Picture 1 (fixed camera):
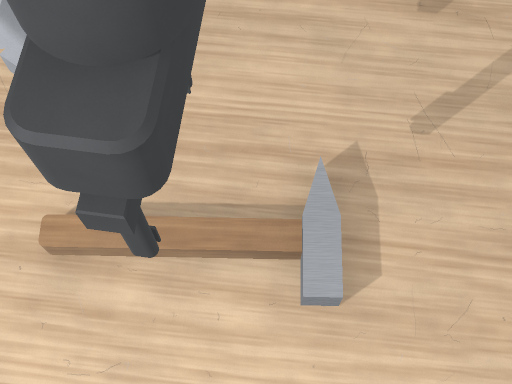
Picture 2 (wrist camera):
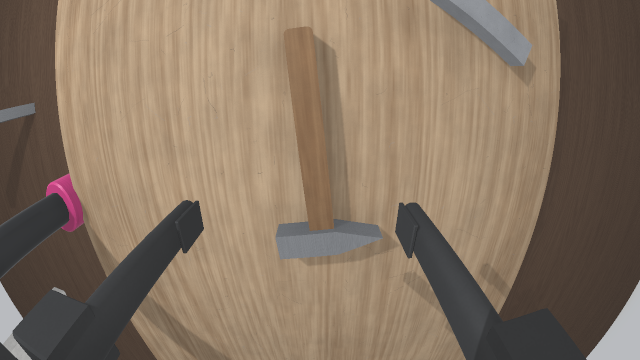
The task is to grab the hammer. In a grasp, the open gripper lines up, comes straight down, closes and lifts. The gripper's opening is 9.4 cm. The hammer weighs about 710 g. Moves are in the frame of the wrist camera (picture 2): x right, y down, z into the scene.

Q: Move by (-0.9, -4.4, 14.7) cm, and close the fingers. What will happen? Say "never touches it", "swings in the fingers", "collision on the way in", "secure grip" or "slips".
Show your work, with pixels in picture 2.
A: Open fingertips: (255, 153) and (347, 154)
Their height above the table: 1.1 cm
Way in: clear.
The fingers overlap it by 1.1 cm from their tips.
Width at the pads: 3.0 cm
Once gripped, the pads press on it about 15° from head-on.
Weight: about 710 g
Center of mass: (318, 228), 8.4 cm horizontally from the middle of where it's gripped
That's more twist than the pads can resist.
Answer: swings in the fingers

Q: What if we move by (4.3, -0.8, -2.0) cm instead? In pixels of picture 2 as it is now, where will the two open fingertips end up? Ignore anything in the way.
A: (280, 202) and (496, 200)

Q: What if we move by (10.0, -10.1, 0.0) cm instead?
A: (399, 23) and (529, 52)

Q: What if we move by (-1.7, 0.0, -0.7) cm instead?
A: (165, 215) and (363, 220)

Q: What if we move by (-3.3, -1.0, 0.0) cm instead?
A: (147, 192) and (326, 195)

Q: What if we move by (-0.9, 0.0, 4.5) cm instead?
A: (218, 205) and (363, 207)

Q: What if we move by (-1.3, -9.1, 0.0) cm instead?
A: (191, 44) and (366, 36)

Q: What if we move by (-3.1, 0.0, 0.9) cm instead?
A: (161, 210) and (331, 215)

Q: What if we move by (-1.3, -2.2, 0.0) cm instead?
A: (179, 171) and (370, 171)
